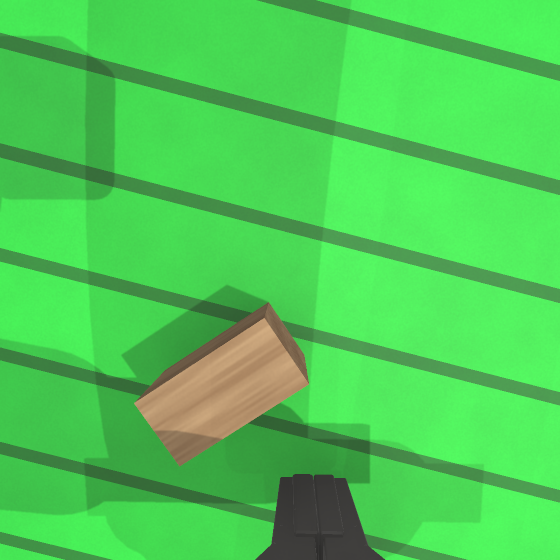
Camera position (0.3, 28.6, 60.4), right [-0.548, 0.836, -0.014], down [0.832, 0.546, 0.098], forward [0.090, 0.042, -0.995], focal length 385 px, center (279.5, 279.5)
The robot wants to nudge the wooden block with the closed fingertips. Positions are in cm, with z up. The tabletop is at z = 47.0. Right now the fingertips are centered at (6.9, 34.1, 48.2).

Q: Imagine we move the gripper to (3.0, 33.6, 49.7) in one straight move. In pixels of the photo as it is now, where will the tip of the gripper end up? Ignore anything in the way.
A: (376, 412)

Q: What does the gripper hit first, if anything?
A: Nothing
